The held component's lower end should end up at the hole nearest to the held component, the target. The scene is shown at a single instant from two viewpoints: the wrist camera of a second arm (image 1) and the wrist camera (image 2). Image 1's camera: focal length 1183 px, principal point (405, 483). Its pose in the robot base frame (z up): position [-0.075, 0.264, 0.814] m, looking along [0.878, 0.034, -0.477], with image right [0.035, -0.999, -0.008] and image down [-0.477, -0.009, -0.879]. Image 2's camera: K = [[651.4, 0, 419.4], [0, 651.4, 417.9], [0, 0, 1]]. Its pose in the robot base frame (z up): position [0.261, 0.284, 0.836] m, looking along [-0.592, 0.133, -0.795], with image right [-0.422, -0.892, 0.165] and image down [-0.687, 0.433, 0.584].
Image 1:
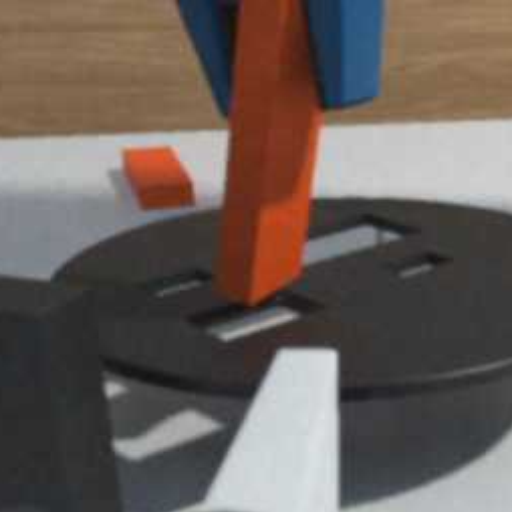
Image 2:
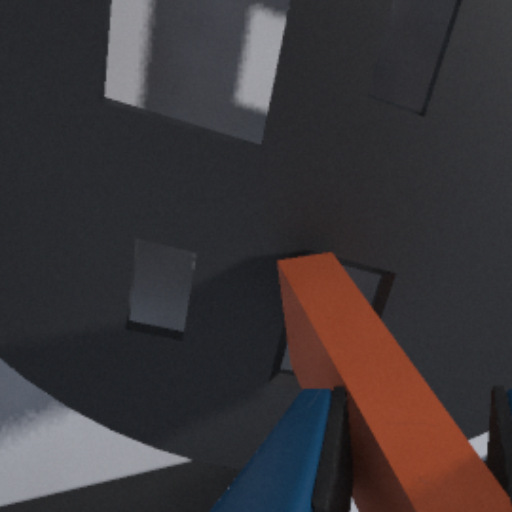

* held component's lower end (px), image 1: (258, 284)
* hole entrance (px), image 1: (255, 312)
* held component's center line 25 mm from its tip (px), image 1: (268, 191)
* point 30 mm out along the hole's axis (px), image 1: (246, 191)
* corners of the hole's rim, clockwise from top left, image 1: (190, 318), (280, 292), (318, 306), (227, 335)
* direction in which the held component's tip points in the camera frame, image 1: [-0.17, 0.79, 0.59]
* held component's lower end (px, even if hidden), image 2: (309, 309)
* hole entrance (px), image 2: (330, 330)
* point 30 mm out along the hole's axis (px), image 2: (339, 412)
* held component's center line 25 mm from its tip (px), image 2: (347, 376)
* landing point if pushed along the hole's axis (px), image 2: (309, 299)
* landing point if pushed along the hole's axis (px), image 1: (259, 301)

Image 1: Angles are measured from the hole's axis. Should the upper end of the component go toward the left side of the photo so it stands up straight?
Yes

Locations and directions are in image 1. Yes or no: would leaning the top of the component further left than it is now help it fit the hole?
yes

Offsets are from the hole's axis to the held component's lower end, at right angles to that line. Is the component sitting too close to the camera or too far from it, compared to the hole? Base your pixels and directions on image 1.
Too far

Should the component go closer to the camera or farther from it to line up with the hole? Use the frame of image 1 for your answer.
Closer

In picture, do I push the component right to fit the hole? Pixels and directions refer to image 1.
No

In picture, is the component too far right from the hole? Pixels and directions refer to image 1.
Yes

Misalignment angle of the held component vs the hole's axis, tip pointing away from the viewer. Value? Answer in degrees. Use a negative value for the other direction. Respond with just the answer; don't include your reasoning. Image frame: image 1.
9

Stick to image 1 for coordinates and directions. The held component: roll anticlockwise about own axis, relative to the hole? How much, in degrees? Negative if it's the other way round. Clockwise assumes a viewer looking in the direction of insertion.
19

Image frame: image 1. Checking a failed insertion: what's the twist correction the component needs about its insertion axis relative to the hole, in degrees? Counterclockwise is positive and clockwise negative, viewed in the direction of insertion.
-19°
